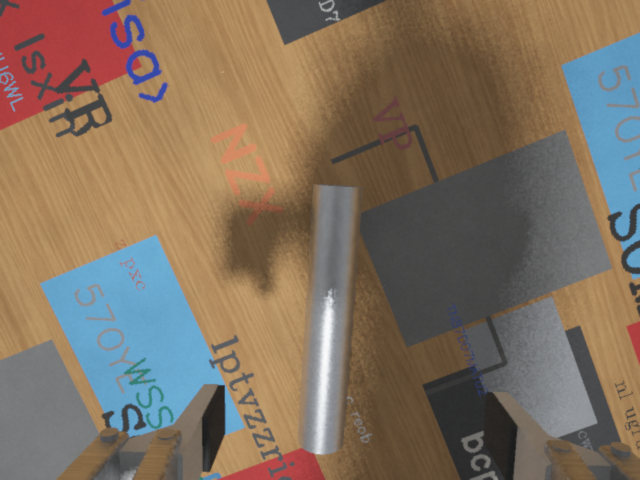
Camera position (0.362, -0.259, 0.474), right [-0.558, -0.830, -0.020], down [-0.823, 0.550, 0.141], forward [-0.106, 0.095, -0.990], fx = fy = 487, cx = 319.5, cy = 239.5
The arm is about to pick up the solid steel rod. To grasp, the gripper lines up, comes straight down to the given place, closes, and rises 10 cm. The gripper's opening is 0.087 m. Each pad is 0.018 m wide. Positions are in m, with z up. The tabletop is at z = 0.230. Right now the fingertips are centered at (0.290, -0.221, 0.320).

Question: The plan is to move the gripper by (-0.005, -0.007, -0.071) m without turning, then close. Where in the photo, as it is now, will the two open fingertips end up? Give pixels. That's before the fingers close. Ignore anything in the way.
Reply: (274, 338) and (455, 343)

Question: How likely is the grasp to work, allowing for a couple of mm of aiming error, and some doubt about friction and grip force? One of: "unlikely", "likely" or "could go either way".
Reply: unlikely
